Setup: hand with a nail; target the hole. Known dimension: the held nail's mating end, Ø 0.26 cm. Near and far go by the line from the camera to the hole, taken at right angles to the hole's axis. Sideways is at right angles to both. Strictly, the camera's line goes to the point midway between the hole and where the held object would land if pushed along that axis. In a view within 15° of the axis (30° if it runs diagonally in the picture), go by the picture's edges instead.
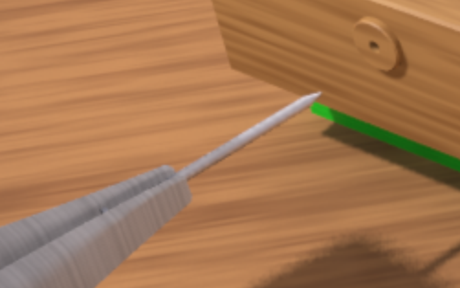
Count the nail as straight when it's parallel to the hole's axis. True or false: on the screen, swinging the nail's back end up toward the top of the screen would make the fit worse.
True
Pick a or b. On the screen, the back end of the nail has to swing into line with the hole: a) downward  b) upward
a
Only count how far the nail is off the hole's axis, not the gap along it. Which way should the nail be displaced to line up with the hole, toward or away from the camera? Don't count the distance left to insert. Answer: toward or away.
toward
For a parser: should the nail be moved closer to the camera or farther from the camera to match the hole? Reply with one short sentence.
It should be moved closer to the camera.
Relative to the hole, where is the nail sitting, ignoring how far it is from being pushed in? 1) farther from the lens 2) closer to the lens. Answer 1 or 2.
1
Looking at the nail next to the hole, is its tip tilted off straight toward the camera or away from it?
Its tip is tilted off toward the camera.
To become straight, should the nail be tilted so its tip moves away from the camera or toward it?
It should be tilted so its tip moves away from the camera.
